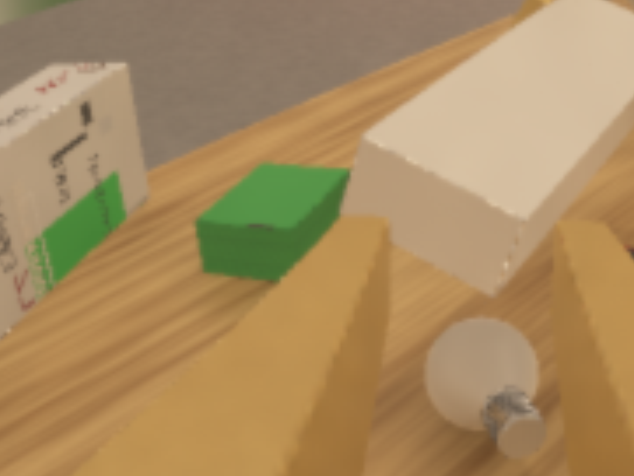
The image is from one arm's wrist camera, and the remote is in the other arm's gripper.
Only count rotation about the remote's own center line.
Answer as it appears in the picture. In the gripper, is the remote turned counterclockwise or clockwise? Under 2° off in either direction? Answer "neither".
counterclockwise
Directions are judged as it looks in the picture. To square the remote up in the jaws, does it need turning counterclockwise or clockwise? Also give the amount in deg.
clockwise, 8°
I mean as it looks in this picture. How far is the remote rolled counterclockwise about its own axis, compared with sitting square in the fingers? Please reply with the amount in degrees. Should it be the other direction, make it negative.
8
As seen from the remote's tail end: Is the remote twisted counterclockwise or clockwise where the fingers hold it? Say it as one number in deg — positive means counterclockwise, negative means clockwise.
-8
